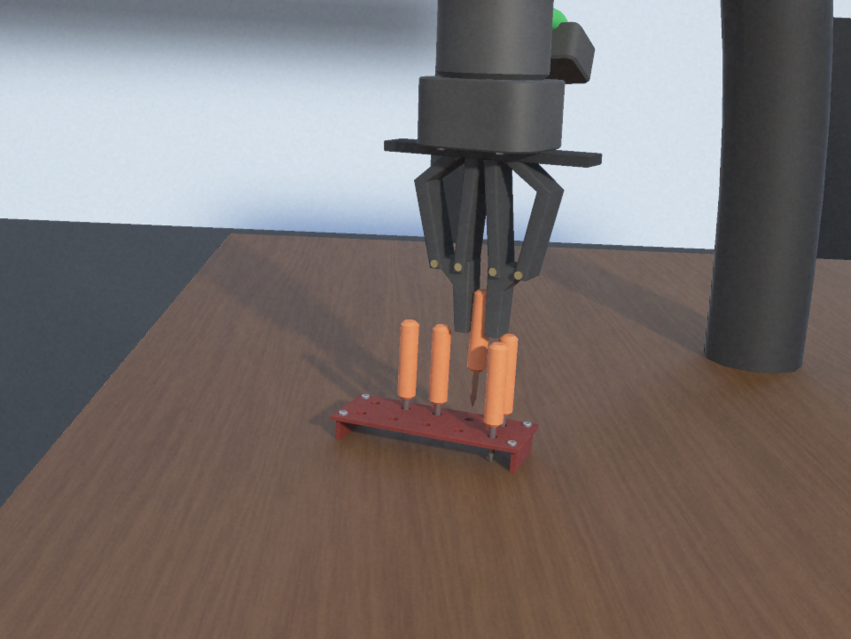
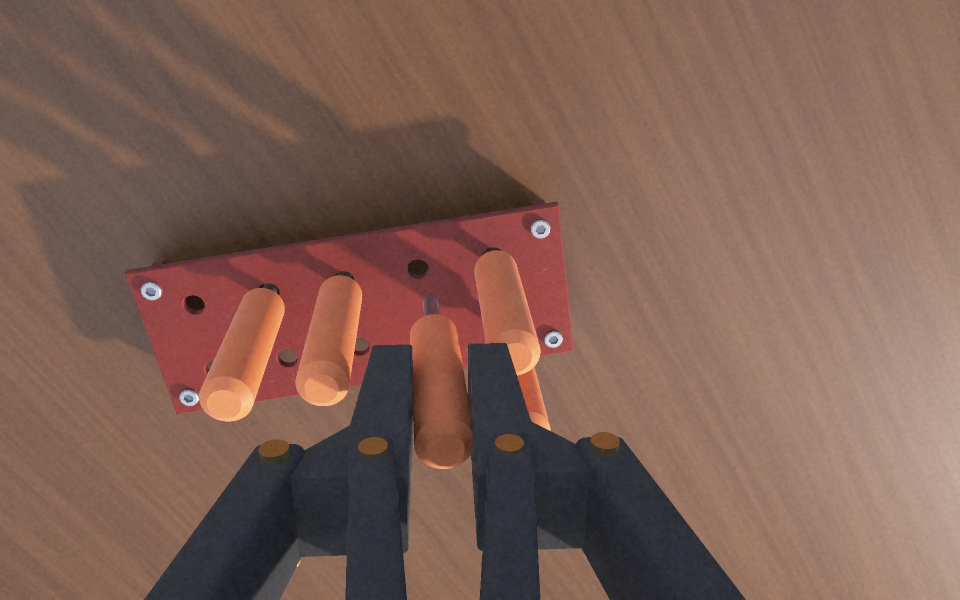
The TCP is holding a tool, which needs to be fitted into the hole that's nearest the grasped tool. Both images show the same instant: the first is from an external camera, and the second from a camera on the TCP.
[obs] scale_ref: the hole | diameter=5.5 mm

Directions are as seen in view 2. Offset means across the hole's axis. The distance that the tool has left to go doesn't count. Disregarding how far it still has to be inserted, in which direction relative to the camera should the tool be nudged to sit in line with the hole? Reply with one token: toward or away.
toward
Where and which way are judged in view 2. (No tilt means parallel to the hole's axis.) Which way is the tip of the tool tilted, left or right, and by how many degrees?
Left, 2 degrees
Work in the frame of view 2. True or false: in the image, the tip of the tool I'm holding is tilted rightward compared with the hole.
False
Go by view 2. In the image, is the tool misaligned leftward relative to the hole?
No
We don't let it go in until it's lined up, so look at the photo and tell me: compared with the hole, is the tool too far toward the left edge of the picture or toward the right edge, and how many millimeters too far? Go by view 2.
Toward the right edge, 2.8 mm
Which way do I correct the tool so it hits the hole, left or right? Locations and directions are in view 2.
left
